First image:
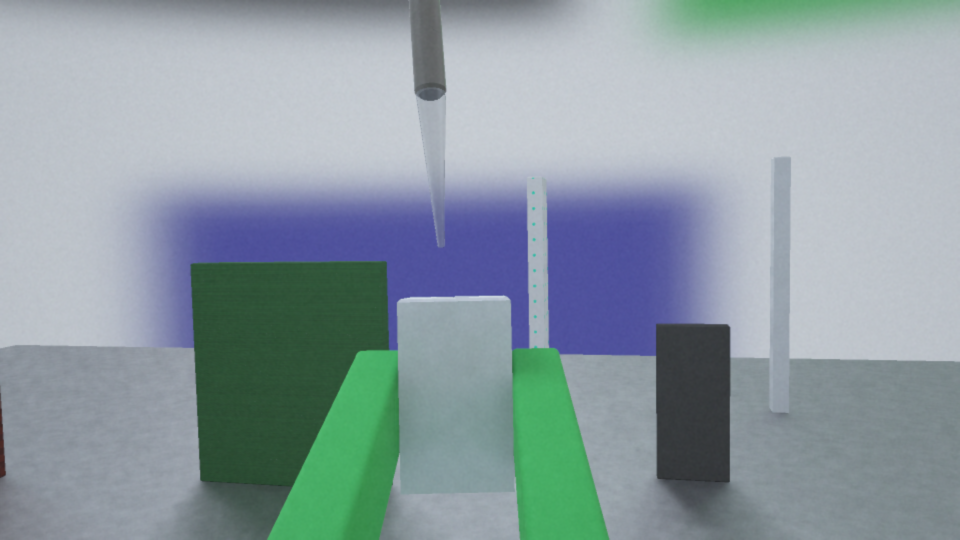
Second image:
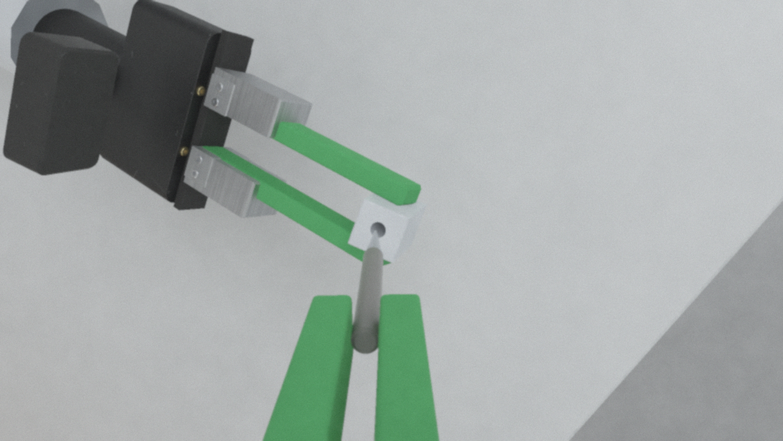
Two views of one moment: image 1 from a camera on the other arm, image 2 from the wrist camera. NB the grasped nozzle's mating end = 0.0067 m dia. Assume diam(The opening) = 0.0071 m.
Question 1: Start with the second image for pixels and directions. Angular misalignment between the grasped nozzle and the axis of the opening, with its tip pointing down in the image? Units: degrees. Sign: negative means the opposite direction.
-2
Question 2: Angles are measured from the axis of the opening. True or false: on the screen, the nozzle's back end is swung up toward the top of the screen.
False
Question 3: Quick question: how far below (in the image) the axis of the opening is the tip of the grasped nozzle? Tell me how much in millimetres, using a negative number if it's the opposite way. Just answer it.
-1.5
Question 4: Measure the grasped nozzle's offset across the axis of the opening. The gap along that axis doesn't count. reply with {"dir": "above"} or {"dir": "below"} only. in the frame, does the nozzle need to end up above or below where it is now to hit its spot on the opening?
{"dir": "below"}
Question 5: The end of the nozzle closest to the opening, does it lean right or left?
It leans left.
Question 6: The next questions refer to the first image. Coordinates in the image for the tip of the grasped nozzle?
(441, 246)
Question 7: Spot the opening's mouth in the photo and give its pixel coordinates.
(452, 297)
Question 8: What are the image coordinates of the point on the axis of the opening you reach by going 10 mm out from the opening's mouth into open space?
(451, 248)
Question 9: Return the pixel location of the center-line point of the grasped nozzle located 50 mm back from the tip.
(426, 36)
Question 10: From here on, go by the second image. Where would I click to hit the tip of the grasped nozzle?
(375, 231)
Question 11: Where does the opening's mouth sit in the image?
(378, 229)
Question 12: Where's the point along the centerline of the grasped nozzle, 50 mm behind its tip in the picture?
(372, 268)
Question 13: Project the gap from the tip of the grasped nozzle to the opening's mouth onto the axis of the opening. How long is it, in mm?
10.6 mm
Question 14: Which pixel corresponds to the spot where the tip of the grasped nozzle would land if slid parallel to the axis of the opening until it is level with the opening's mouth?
(382, 226)
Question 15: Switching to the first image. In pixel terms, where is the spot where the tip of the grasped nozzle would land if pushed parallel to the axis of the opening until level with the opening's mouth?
(442, 297)
